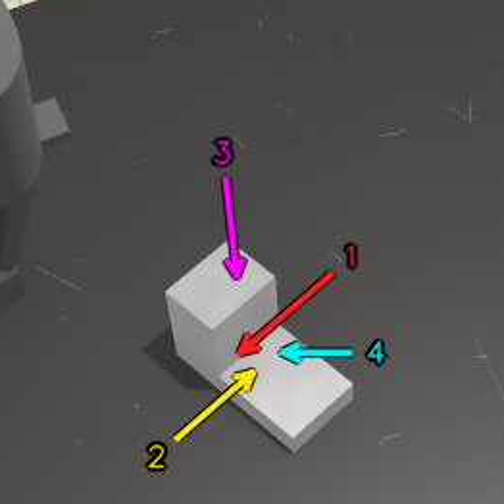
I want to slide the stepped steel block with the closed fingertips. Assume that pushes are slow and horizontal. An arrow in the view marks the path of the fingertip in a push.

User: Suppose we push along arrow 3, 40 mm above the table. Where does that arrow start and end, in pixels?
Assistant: From (225, 178) to (236, 275)

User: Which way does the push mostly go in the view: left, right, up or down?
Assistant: down

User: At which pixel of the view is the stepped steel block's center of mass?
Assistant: (242, 336)

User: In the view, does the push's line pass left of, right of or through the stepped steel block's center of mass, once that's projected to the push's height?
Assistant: Through it

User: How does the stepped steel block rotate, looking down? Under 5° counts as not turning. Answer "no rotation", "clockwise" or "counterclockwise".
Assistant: no rotation
